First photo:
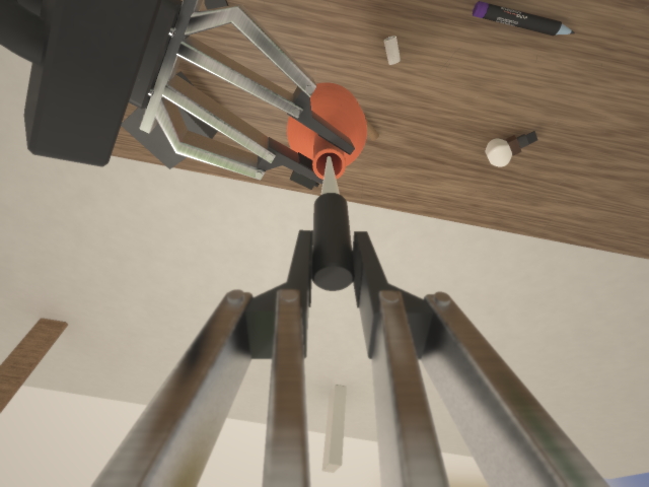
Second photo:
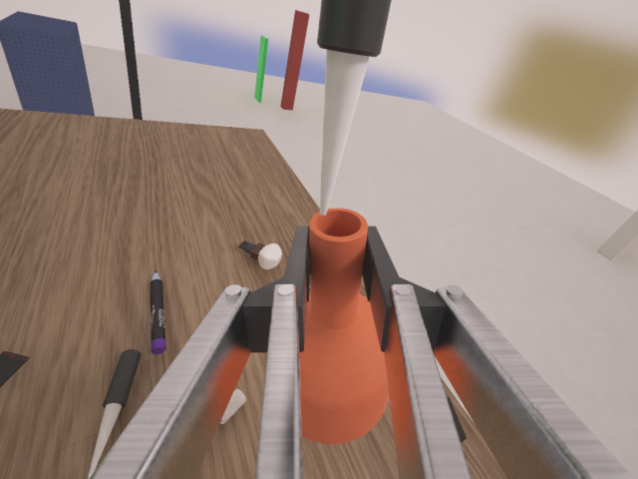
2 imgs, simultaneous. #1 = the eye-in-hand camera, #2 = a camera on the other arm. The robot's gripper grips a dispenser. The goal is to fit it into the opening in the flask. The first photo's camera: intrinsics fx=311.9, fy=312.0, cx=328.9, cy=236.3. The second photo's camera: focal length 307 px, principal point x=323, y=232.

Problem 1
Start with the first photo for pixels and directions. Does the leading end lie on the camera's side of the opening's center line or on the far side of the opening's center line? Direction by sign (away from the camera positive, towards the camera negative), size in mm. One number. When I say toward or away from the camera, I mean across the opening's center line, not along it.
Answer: -8

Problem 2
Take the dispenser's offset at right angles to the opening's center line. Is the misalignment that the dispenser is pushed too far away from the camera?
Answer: No

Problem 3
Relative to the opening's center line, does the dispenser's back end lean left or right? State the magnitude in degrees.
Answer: Left, 1 deg

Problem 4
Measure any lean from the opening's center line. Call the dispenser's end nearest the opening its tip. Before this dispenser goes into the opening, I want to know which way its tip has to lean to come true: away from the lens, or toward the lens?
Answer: Away from the lens

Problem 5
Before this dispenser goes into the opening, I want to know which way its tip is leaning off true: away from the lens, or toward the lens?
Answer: Toward the lens
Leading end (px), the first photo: x=328, y=158
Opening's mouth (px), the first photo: x=329, y=165
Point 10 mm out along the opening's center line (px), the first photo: x=329, y=171
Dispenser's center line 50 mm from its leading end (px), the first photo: x=330, y=205
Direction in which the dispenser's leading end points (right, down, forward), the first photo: [-0.02, -0.68, 0.74]
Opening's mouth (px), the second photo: x=338, y=222
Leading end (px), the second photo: x=322, y=213
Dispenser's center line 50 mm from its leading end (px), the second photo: x=347, y=53
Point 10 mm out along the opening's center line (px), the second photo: x=339, y=200
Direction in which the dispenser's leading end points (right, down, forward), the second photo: [-0.14, 0.84, 0.53]
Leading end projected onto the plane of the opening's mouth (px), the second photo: x=322, y=230
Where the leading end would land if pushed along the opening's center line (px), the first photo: x=328, y=154

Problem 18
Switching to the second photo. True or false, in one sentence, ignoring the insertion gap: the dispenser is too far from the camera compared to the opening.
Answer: False, it is not too far from the camera.

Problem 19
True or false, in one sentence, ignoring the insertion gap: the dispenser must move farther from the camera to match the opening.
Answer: True, it must move farther from the camera.
